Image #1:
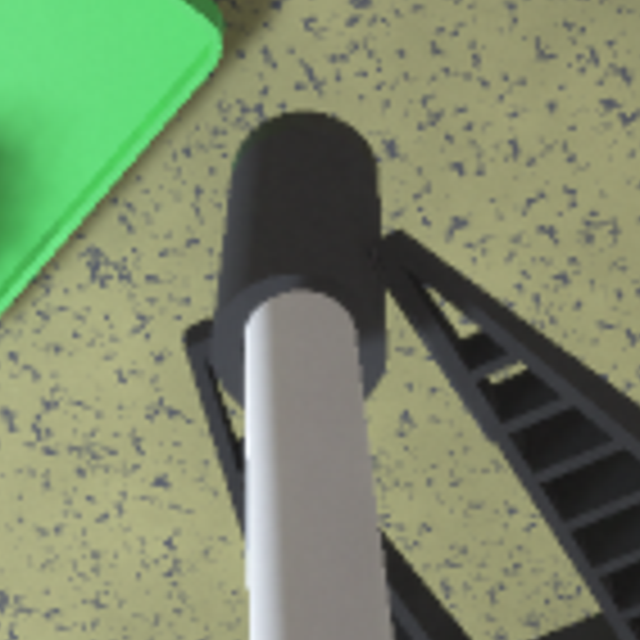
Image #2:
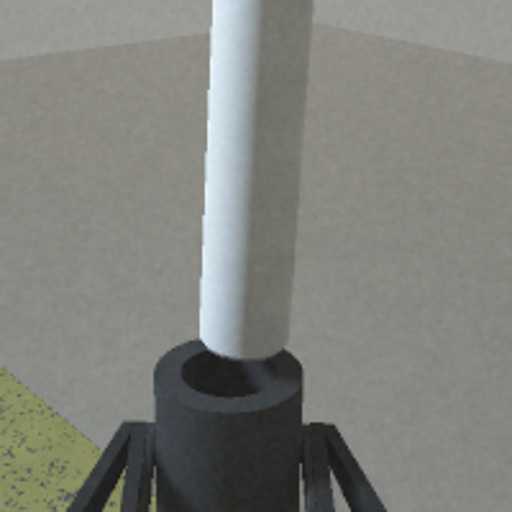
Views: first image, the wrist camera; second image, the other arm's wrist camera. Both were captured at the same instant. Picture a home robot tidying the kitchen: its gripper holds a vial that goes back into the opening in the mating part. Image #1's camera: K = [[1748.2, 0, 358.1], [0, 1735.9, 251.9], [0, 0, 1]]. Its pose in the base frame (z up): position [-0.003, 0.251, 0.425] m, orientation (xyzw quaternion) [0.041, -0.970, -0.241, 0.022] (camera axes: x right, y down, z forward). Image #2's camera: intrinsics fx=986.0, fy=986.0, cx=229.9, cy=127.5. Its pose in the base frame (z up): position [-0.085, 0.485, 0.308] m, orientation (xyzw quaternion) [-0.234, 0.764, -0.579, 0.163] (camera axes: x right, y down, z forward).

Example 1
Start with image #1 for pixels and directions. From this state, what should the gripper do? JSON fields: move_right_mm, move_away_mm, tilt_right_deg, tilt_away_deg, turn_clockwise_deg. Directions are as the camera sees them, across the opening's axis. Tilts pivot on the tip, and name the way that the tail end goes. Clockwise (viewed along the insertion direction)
{"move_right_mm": 0.0, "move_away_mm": 4.6, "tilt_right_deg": -3, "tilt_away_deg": -1, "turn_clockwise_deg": 0}
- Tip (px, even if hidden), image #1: (299,334)
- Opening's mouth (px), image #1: (299,351)
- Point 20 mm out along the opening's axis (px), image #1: (296,437)
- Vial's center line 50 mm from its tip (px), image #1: (317,591)
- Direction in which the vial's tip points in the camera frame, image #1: [-0.07, -0.49, 0.87]
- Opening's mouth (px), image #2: (228,371)
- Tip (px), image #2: (244,339)
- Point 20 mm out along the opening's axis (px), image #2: (229,252)
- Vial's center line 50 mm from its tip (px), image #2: (261,31)
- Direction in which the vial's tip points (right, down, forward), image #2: [-0.05, 0.95, 0.32]
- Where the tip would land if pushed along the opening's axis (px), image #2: (243,358)
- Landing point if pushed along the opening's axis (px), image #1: (300,321)
